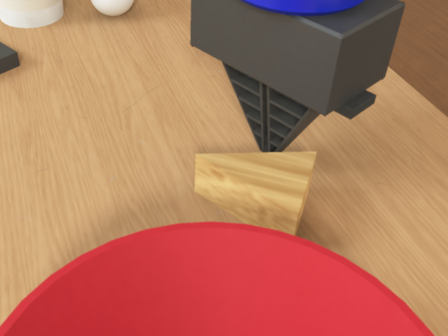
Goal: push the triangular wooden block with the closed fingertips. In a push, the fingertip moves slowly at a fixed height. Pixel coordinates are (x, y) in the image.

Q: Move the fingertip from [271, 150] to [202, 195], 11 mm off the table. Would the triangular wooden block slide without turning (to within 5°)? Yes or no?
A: No
